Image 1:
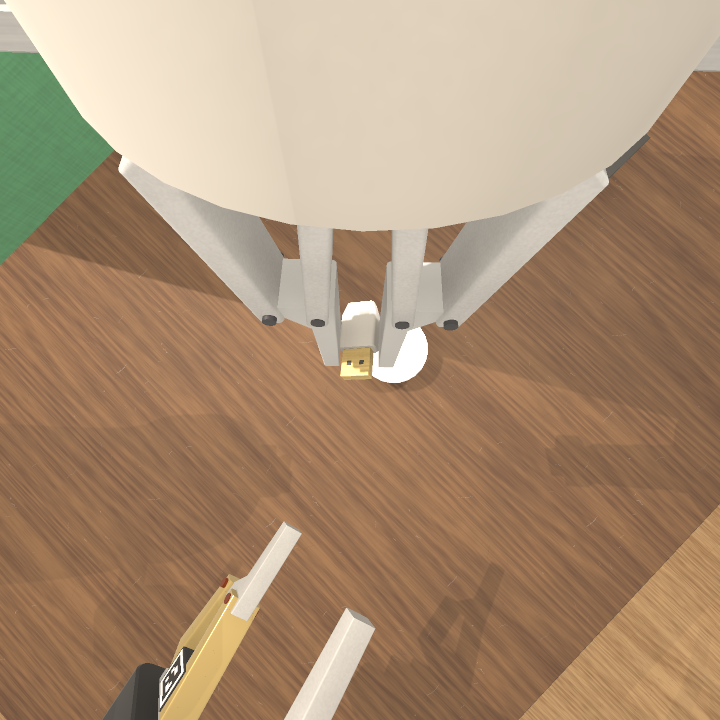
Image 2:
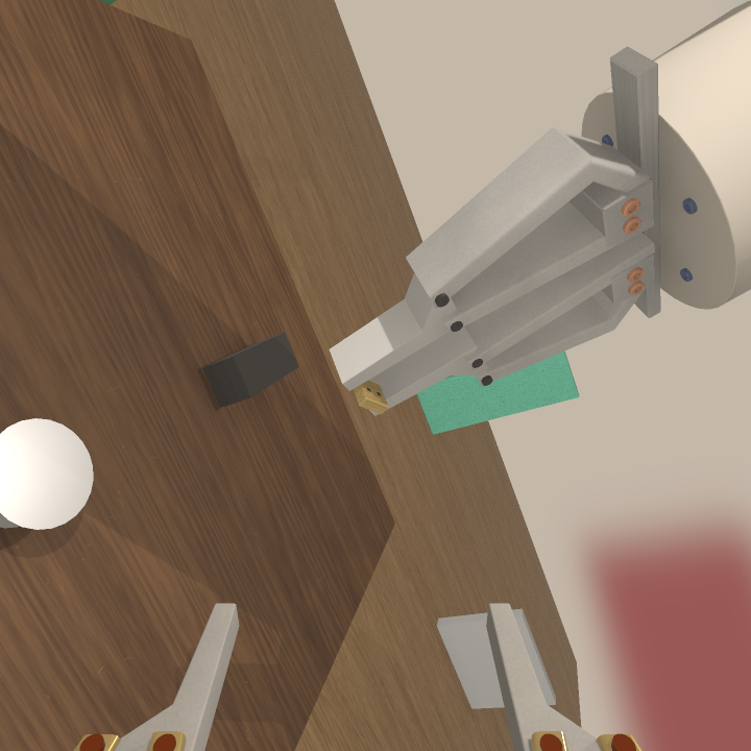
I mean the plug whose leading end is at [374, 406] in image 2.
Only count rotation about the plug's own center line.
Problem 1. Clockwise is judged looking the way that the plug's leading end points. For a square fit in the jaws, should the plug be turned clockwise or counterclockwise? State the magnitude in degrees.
counterclockwise, 19.7 degrees
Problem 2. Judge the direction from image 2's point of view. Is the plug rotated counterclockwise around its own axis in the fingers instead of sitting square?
yes
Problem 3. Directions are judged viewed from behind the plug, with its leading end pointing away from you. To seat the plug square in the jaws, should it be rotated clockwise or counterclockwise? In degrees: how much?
counterclockwise, 19.7 degrees
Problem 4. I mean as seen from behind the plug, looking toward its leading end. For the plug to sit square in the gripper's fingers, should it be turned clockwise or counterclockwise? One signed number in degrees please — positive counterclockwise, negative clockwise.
19.7
